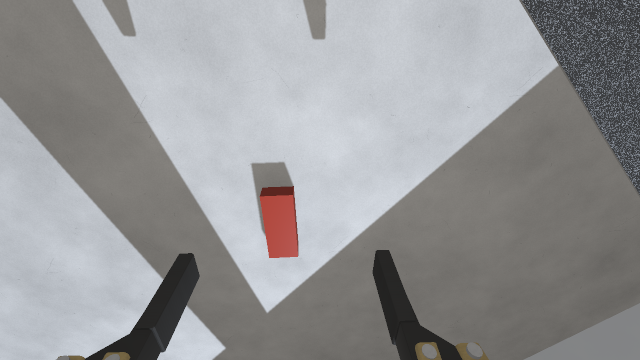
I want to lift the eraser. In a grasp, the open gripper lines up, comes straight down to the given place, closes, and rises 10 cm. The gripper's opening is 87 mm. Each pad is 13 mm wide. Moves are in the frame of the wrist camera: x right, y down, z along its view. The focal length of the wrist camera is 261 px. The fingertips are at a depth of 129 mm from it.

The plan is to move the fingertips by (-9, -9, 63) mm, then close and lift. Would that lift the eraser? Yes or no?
Yes
